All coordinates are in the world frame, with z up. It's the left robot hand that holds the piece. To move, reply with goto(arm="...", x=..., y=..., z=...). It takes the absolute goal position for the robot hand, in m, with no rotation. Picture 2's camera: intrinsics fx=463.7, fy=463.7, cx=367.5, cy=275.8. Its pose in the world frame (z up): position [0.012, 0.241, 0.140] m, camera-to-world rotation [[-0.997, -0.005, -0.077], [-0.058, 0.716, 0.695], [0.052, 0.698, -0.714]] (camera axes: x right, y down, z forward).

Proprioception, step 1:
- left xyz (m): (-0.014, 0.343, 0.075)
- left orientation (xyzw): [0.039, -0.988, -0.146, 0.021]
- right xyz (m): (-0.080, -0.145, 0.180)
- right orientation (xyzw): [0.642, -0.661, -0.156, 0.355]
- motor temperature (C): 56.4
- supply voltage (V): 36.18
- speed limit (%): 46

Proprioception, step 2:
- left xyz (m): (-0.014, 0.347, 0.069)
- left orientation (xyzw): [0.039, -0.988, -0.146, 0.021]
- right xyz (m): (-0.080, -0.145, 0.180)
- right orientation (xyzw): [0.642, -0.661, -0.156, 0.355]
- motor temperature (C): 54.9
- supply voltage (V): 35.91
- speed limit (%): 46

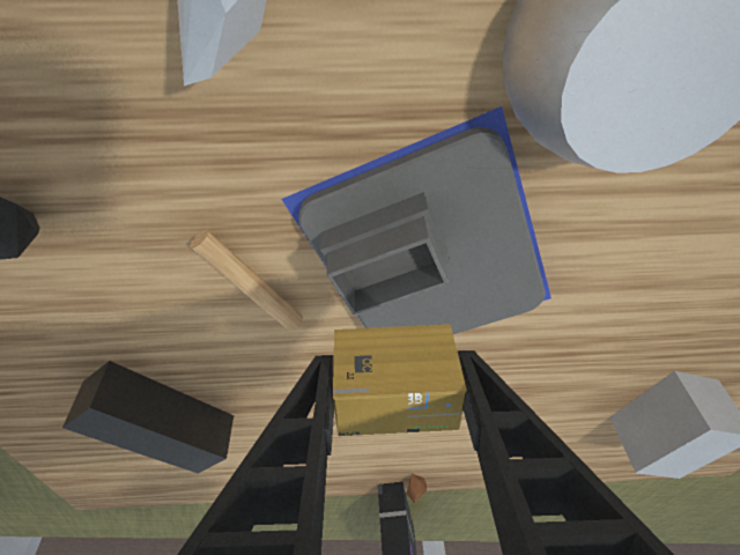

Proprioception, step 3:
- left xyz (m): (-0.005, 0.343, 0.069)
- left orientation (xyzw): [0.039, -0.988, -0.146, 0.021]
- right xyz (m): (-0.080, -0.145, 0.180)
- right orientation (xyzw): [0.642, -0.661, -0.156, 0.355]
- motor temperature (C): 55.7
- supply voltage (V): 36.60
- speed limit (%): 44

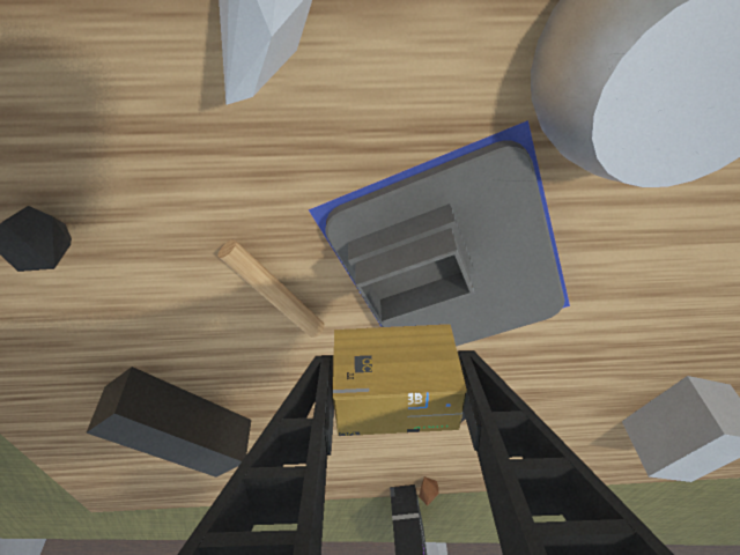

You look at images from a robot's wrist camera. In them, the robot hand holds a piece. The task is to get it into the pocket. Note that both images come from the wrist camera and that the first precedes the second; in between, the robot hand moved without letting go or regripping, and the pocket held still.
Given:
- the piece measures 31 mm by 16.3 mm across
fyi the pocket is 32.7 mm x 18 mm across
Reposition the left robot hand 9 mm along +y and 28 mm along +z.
goto(arm="left", x=-0.005, y=0.352, z=0.097)
